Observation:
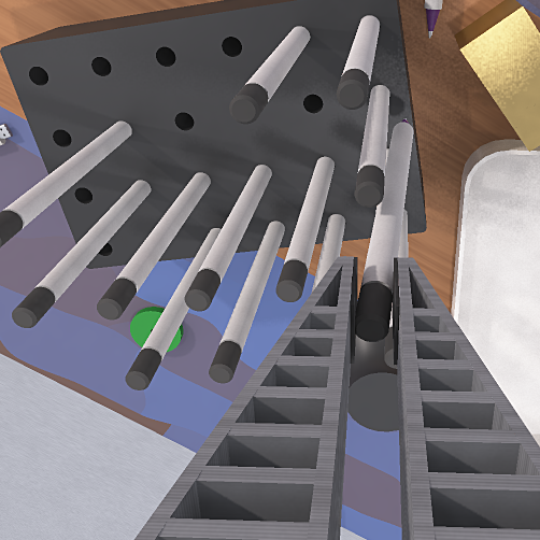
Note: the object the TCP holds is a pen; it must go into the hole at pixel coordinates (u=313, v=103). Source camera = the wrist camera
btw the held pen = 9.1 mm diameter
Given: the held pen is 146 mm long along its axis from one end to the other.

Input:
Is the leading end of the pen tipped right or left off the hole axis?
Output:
Right
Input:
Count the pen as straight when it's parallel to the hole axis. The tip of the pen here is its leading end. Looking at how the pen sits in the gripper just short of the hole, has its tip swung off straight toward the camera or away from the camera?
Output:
Its tip has swung 3° toward the camera.
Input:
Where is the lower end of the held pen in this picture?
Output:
(405, 119)
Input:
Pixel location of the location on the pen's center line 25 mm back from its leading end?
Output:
(401, 140)
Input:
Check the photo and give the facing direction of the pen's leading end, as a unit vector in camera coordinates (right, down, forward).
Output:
[0.12, -0.43, 0.89]
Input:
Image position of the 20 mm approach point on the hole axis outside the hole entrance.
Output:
(307, 117)
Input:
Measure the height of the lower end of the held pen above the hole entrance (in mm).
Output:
8.7 mm
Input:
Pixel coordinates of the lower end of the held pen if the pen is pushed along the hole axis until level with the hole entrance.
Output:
(405, 113)
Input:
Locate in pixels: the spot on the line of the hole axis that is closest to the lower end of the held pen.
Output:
(310, 109)
